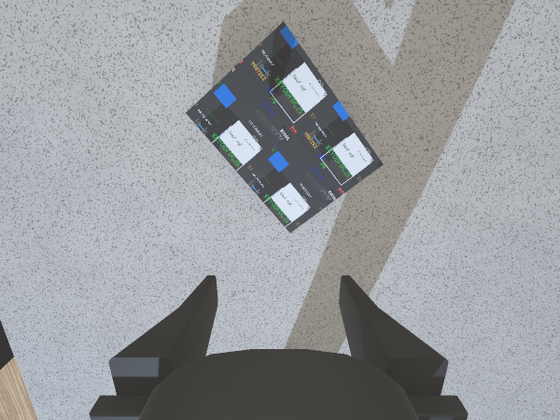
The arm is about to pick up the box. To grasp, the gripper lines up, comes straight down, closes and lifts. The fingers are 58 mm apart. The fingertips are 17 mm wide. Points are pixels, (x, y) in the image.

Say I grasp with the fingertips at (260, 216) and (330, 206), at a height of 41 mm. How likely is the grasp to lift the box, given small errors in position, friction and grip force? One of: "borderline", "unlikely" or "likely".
unlikely
